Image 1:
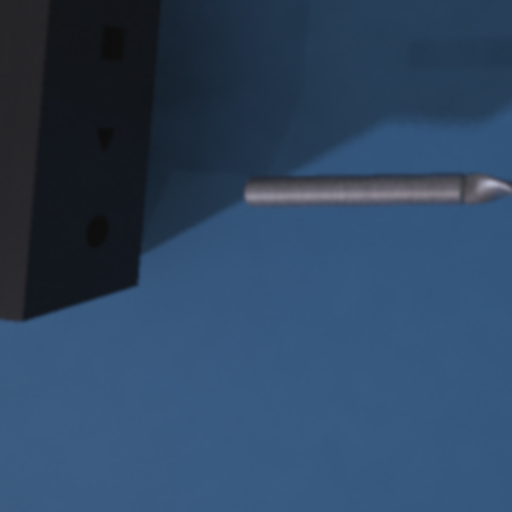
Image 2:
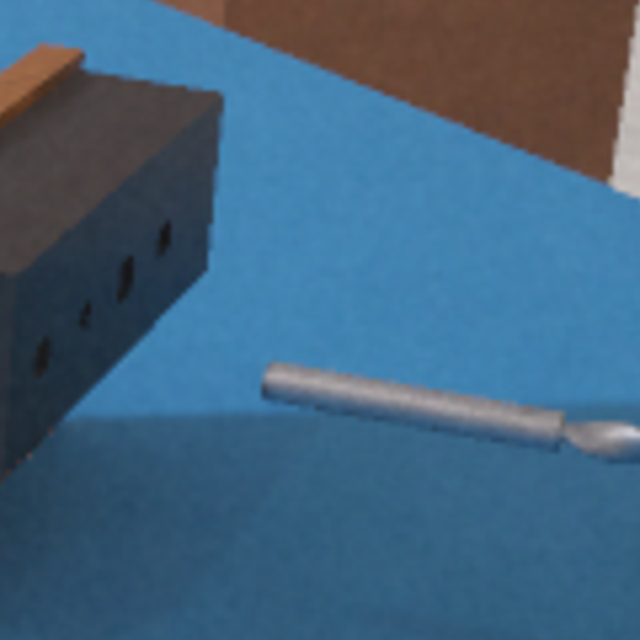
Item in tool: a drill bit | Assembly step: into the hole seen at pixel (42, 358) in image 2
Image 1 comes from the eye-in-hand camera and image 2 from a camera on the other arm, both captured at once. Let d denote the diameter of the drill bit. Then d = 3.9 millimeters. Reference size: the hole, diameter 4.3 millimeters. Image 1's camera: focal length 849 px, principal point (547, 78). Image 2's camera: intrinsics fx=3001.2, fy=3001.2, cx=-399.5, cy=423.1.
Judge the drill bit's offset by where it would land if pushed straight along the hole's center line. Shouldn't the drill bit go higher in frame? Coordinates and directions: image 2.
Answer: No
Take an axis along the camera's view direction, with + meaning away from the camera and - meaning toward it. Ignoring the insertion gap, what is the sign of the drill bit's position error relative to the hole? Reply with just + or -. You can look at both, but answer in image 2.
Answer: +
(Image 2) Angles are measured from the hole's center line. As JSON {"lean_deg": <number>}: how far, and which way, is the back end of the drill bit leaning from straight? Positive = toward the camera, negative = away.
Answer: {"lean_deg": -5}
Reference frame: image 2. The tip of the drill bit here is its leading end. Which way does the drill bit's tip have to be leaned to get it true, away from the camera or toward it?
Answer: Away
